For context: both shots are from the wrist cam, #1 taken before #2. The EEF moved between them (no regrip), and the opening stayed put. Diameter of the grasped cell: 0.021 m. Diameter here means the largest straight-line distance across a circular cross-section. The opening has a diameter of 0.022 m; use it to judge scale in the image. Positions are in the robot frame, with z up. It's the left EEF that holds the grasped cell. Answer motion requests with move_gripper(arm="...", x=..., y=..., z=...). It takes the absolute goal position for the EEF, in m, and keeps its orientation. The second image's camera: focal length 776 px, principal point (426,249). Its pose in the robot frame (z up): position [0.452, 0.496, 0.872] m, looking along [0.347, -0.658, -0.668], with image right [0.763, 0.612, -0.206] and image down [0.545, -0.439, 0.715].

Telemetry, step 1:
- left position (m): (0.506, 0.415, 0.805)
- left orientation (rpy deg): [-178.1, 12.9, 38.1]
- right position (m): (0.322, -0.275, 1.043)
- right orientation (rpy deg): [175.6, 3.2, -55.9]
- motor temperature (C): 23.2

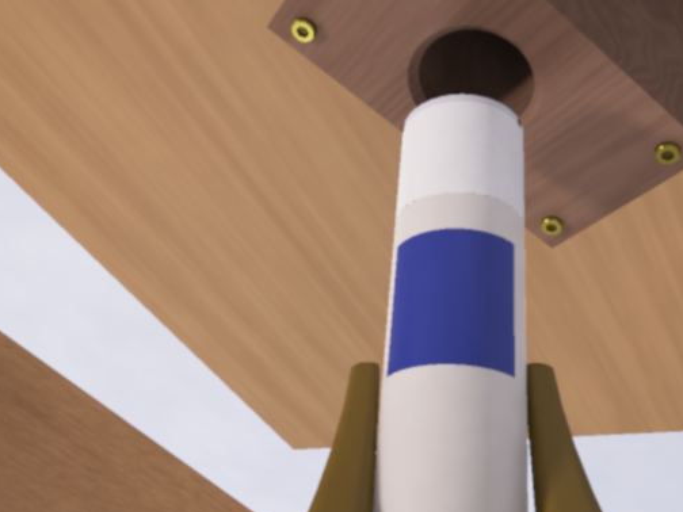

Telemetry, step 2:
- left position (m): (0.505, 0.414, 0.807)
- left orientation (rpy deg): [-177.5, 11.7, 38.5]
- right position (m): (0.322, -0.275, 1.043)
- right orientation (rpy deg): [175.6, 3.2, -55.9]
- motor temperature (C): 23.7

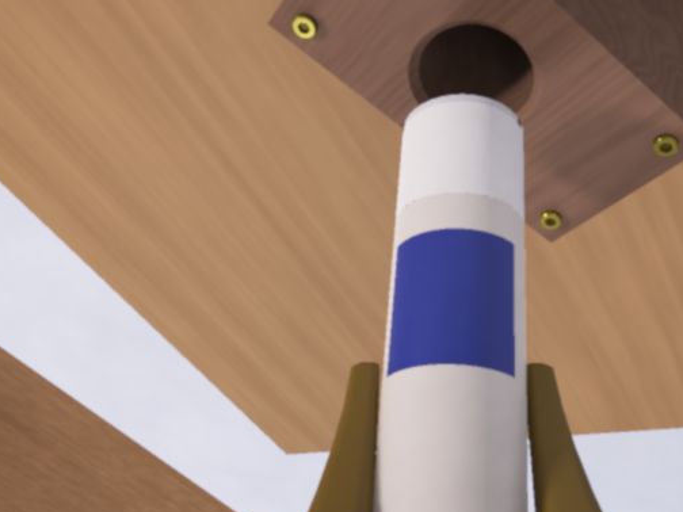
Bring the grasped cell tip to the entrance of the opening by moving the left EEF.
move_gripper(arm="left", x=0.504, y=0.415, z=0.793)
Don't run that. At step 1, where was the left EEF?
(0.506, 0.415, 0.805)
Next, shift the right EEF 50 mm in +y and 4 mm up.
move_gripper(arm="right", x=0.322, y=-0.225, z=1.047)
